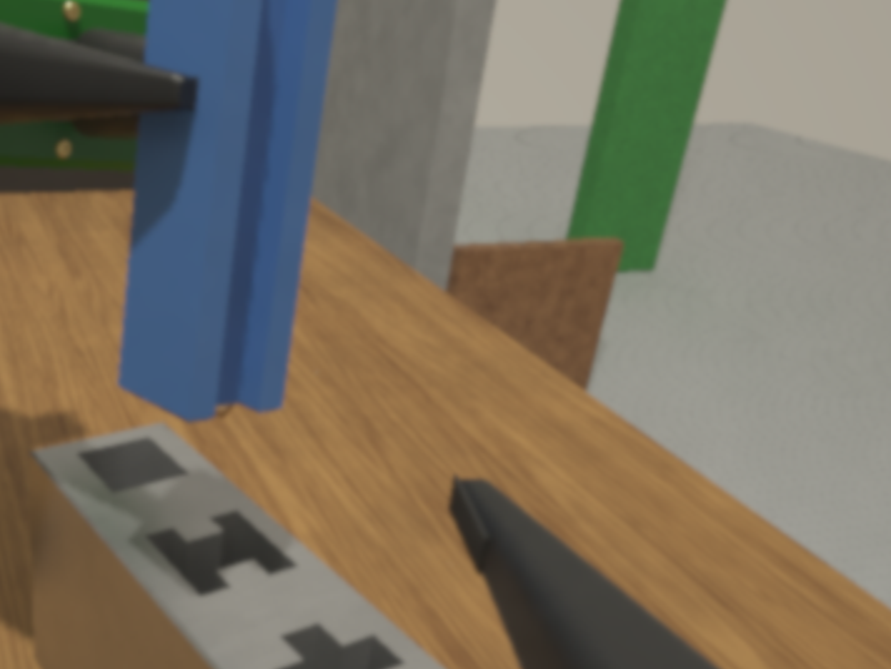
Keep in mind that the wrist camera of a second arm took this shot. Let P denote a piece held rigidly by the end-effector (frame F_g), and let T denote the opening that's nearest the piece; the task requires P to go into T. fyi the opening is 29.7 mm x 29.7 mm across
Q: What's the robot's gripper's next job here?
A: Swing the piece's top 2.4° left and 9.5° to the near side, pivoting on its tip. Roll it 6.3° clockwise, as seen from its top. Shift the piece 7.9 mm right and 7.8 mm to the far side. Then slide it straight in.
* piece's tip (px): (198, 400)
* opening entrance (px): (219, 550)
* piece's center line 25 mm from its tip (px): (210, 296)
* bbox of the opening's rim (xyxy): [149, 513, 291, 592]
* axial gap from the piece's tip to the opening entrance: 47.5 mm
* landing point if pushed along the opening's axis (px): (188, 565)
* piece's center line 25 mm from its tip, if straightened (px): (204, 300)
